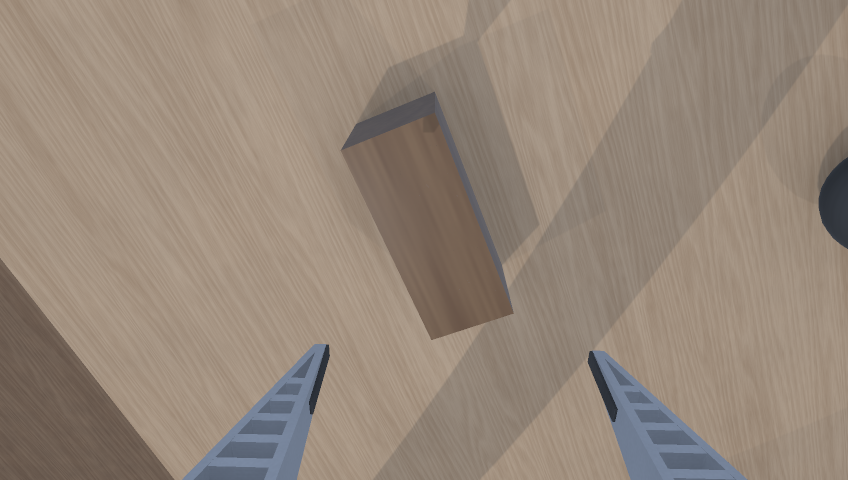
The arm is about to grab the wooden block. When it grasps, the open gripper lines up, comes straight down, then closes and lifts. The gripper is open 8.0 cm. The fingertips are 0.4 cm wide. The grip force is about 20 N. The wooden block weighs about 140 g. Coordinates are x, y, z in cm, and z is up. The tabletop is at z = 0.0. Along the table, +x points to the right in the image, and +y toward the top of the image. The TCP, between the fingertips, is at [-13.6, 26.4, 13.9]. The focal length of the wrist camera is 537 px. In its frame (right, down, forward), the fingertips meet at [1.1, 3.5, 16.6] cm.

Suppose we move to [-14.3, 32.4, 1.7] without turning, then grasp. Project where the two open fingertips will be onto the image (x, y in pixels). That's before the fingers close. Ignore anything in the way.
[351, 86] and [521, 90]

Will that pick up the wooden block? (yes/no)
no

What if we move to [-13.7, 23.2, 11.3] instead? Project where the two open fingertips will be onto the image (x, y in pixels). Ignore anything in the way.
[344, 377] and [555, 382]

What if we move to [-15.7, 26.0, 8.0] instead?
[304, 269] and [497, 274]
